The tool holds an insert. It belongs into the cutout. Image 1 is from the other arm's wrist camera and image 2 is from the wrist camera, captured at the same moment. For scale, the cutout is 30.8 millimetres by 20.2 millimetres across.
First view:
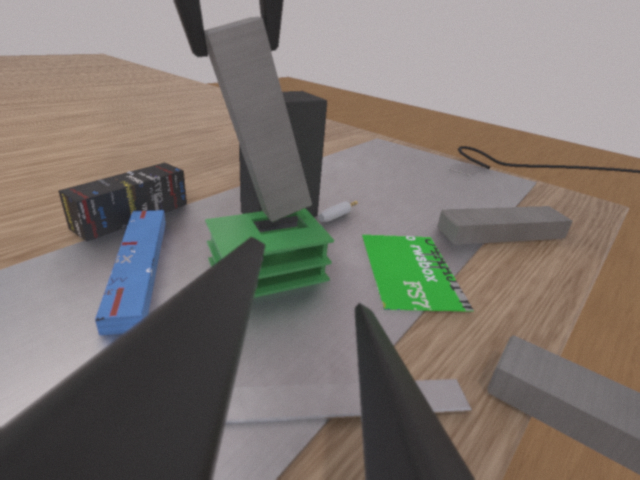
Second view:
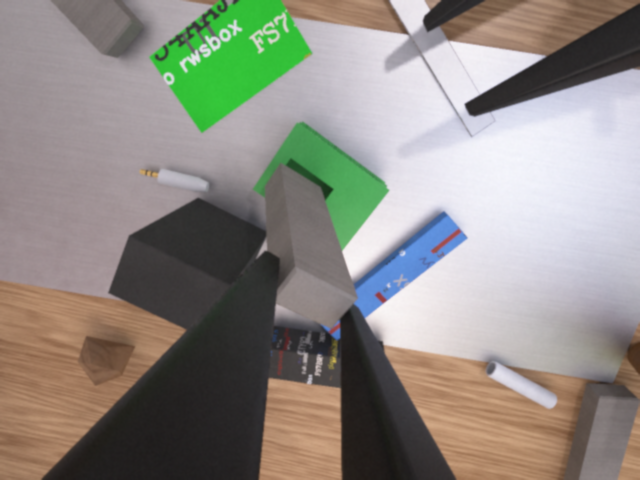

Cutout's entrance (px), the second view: [302, 187]
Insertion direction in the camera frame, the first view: [-0.08, 0.86, 0.50]

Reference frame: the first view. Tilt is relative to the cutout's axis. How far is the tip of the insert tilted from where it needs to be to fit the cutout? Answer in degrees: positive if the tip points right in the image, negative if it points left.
+17°
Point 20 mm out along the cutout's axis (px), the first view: [280, 193]
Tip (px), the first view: [287, 209]

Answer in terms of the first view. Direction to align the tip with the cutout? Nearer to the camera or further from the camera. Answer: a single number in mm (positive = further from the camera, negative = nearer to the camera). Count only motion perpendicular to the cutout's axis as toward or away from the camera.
-3

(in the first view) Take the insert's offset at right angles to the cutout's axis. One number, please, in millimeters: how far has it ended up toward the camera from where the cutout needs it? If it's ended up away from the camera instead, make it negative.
-3 mm
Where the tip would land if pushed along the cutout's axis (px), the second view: [294, 183]
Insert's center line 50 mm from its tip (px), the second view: [300, 227]

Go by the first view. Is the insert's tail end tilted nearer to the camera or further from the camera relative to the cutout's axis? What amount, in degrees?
Nearer, 3°

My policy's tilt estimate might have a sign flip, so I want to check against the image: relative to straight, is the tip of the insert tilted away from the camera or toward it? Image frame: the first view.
The tip is tilted away from the camera.
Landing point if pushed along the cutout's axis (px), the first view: [287, 221]
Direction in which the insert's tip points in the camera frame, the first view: [0.22, 0.81, 0.54]
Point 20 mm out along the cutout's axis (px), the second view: [298, 193]

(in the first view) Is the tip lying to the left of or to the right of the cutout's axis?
Right

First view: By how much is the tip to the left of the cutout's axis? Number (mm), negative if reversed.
-4
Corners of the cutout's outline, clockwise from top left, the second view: [290, 157], [333, 189], [314, 216], [271, 186]
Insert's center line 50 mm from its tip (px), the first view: [263, 132]
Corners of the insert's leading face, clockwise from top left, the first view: [265, 213], [301, 198], [309, 206], [273, 222]
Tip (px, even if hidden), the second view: [292, 185]
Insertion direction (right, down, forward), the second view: [0.07, -0.29, 0.95]
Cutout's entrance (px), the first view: [279, 223]
